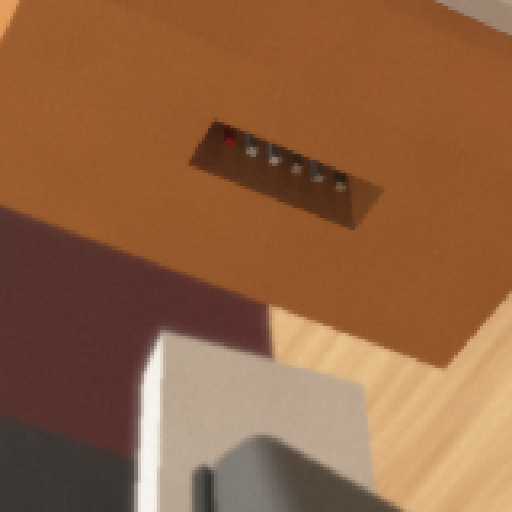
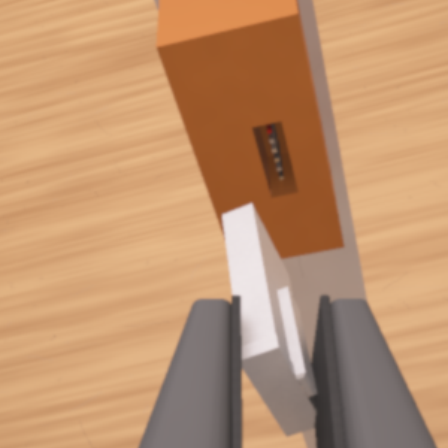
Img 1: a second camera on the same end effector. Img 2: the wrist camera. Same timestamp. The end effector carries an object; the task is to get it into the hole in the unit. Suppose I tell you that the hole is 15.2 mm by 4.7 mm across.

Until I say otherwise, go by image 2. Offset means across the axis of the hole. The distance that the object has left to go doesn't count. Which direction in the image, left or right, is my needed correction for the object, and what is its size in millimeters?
Right, 4.1 mm
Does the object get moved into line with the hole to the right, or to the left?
right
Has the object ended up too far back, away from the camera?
No
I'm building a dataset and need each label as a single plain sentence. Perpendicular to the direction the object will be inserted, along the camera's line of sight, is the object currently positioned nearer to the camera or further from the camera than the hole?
It is positioned nearer to the camera.
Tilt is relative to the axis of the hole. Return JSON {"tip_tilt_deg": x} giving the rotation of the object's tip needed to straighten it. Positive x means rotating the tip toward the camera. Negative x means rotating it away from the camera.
{"tip_tilt_deg": 4}
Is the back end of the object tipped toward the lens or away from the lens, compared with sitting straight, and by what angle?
Toward the lens, 4°
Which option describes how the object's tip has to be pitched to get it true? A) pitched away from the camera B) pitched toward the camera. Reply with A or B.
B
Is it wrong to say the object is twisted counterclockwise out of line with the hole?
No
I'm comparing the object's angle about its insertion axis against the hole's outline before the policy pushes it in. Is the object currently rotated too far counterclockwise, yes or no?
Yes.
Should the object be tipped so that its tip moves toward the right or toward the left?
Its tip should move toward the right.
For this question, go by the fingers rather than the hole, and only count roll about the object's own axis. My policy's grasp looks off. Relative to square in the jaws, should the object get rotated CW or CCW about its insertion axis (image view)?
CW
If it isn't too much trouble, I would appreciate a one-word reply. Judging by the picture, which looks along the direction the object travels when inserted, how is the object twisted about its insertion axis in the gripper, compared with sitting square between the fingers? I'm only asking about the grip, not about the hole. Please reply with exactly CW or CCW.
CCW
